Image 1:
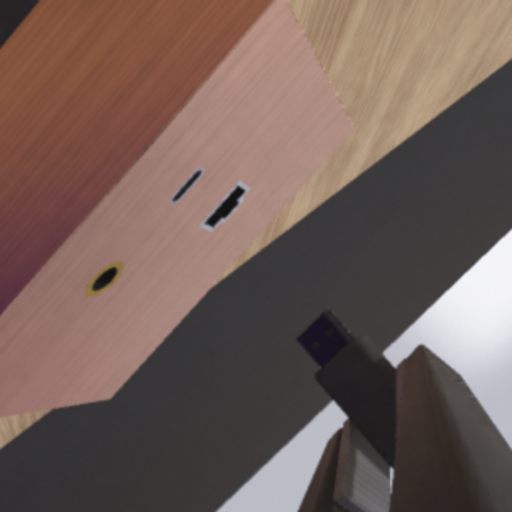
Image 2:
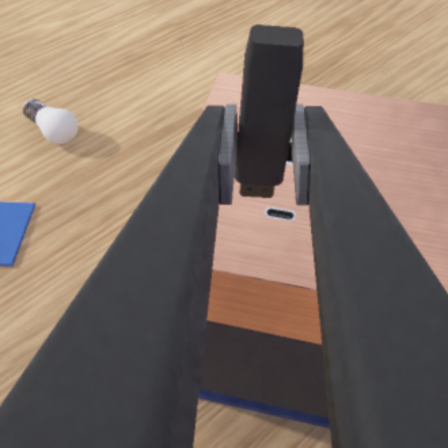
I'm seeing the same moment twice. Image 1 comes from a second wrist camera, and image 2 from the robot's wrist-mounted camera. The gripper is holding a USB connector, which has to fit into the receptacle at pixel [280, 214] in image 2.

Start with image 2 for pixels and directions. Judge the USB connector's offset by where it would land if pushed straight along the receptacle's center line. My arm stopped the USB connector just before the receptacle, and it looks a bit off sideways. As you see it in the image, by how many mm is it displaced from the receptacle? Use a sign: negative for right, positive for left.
+7 mm

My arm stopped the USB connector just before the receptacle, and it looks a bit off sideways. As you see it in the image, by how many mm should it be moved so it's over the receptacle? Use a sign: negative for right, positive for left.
-7 mm

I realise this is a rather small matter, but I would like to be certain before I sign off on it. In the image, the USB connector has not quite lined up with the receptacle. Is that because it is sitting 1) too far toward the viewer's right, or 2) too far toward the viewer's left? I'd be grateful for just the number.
2

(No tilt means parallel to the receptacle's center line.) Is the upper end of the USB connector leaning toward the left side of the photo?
No

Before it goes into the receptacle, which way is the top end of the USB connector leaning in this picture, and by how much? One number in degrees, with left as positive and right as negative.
-5°

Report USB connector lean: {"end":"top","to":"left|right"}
{"end":"top","to":"right"}

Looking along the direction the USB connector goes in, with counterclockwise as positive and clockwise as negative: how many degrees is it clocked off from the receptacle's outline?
12°

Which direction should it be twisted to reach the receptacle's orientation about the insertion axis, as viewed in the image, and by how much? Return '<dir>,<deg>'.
clockwise,12

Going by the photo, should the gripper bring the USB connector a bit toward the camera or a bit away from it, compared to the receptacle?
A bit away from the camera, 27 mm.

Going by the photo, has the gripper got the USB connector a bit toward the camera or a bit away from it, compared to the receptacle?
A bit toward the camera, 27 mm.

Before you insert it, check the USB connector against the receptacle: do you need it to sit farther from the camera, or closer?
Farther
